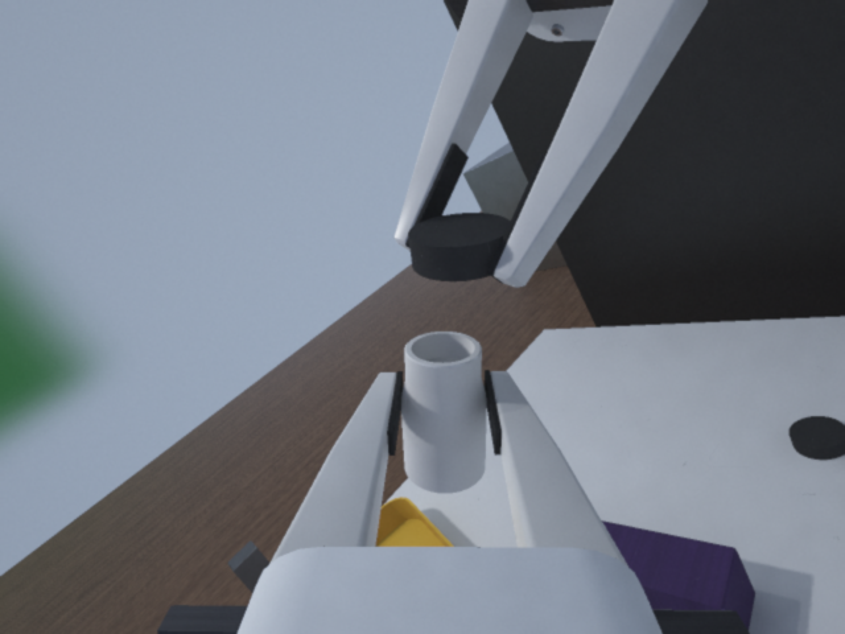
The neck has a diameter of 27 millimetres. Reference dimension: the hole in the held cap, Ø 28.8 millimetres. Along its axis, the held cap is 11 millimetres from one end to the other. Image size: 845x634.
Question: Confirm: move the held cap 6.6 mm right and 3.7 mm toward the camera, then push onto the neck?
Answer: No. That move goes the wrong way. Swing the held cap's tail end 4.3 degrees right and 4.9 degrees away from the camera, pivoting on its leading end. Move the held cap 6.6 mm left and 3.7 mm toward the camera. Then slide it straight on.
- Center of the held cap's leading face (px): (461, 260)
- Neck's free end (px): (442, 347)
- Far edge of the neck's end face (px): (443, 331)
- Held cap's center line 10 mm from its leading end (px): (459, 231)
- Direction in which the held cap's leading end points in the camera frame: [0.11, 0.87, 0.47]
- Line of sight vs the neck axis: 62.6 degrees
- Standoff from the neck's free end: 30.1 mm
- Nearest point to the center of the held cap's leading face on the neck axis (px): (441, 264)
